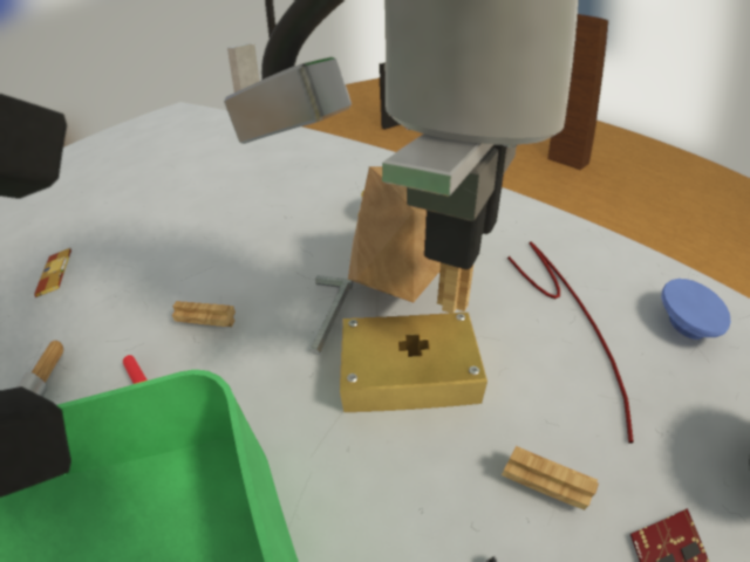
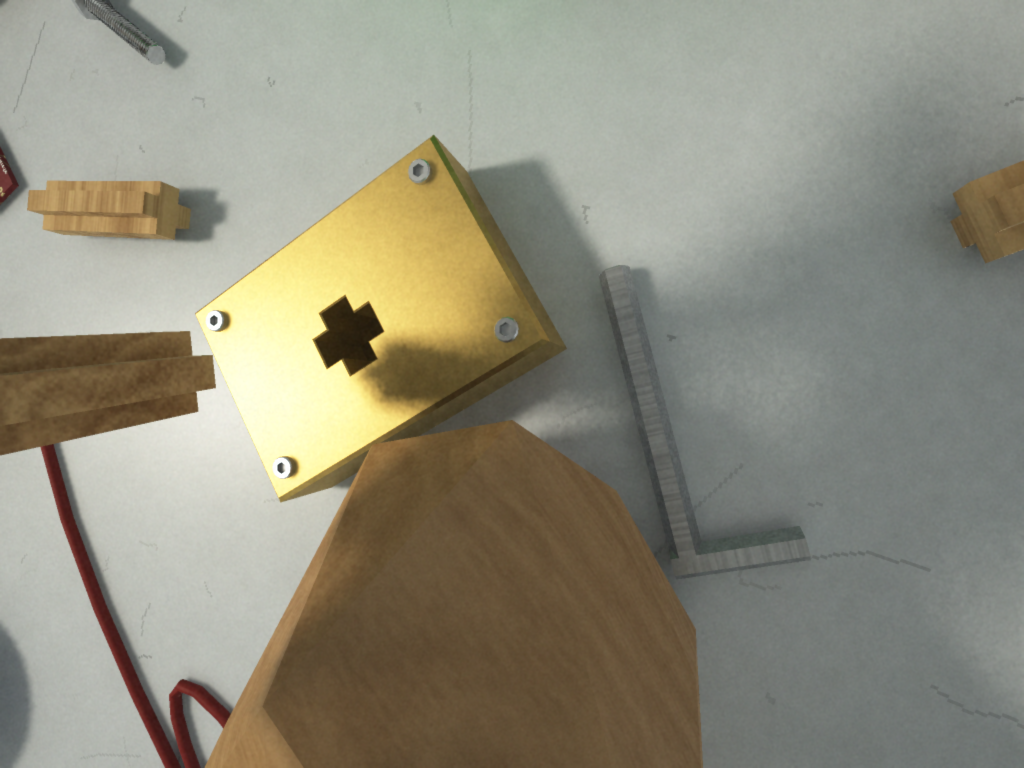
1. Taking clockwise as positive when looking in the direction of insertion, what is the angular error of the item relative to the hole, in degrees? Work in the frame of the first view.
30°
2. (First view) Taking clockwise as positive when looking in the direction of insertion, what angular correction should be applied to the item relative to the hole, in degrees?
-30°
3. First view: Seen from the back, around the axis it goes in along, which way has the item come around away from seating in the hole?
Clockwise
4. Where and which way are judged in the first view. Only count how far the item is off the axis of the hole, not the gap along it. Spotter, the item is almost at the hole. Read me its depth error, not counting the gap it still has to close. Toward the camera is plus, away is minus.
-2.6 mm
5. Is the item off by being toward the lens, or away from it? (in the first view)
Away from the lens, 2.6 mm.
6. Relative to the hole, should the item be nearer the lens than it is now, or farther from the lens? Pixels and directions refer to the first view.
Nearer
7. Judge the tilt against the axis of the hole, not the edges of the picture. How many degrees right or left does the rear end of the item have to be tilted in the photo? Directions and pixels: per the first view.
2° left.
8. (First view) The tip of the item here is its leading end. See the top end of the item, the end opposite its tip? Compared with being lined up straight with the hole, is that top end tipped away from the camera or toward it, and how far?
Away from the camera, 8 degrees.
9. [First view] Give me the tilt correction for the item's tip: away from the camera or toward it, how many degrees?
Away from the camera, 8°
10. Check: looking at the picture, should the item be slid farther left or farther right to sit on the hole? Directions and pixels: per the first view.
Farther left
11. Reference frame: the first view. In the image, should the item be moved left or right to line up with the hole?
Left
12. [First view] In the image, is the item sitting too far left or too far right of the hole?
Right
